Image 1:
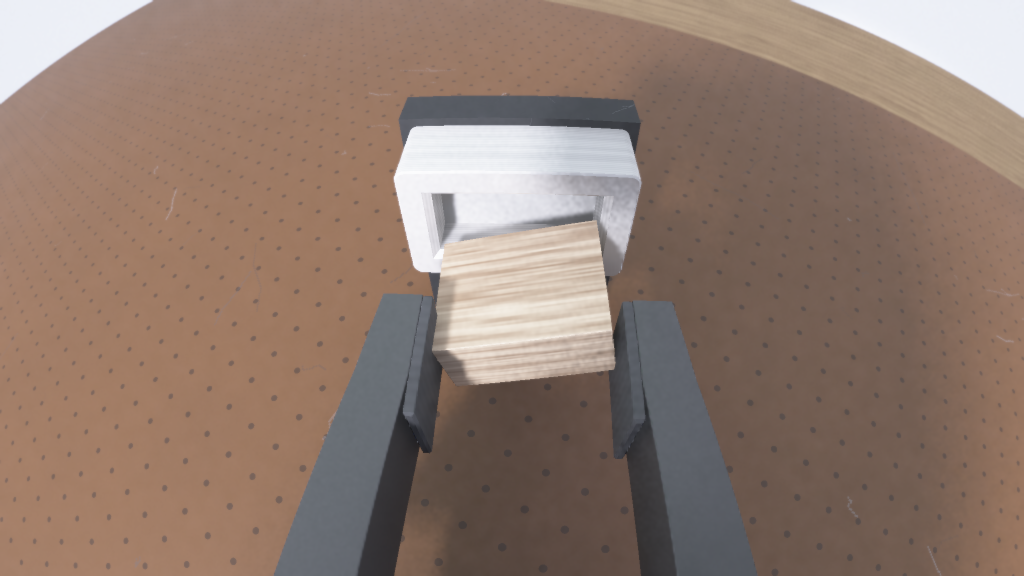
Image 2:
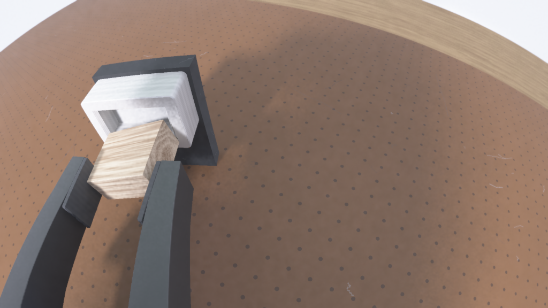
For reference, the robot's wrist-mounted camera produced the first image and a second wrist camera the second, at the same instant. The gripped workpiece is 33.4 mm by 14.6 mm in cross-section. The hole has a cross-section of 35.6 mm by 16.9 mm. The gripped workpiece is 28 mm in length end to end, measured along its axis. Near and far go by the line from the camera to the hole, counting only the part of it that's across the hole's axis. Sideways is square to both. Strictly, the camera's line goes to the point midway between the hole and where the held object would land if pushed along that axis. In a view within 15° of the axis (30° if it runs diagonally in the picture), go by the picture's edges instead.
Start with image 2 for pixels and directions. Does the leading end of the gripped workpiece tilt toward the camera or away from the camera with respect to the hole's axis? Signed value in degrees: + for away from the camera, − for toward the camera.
0.9

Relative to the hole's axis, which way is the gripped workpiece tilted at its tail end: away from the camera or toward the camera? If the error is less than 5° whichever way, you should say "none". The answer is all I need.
none

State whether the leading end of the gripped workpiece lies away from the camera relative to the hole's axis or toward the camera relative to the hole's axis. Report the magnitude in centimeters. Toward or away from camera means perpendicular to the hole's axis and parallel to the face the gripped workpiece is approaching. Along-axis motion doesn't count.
Away, 0.4 cm

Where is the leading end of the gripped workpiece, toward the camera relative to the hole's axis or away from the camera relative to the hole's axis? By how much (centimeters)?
Away, 0.4 cm

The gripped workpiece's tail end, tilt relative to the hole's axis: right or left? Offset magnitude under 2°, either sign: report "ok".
ok

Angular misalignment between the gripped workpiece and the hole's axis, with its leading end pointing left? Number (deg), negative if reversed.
1.0

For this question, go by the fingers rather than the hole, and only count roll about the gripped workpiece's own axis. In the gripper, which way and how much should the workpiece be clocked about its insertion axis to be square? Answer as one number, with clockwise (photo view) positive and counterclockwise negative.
12.8°

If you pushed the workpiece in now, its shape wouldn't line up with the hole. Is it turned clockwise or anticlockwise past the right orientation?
It's turned anticlockwise past it.

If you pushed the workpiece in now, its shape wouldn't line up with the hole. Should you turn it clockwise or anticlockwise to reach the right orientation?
Turn it clockwise.
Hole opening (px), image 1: (517, 228)
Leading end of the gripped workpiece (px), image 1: (525, 253)
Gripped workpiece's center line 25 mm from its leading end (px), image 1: (526, 349)
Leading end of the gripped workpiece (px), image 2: (142, 137)
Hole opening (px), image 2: (133, 125)
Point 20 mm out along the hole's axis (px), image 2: (116, 161)
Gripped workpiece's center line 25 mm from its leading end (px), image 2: (124, 183)
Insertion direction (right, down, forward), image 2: [0.03, -0.78, 0.62]
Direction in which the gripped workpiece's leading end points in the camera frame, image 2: [0.01, -0.78, 0.62]
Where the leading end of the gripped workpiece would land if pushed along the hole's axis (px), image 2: (142, 136)
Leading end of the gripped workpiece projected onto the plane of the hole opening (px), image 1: (525, 252)

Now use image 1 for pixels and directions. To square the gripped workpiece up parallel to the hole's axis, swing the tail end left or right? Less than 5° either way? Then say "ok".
ok
